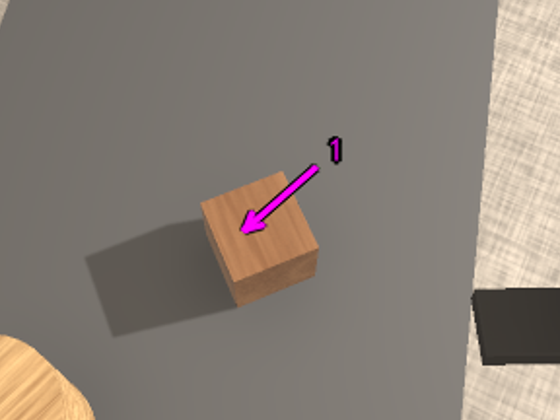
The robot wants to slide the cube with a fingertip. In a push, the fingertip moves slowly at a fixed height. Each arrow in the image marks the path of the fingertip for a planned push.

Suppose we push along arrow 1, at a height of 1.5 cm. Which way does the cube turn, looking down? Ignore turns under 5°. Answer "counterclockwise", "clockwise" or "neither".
counterclockwise
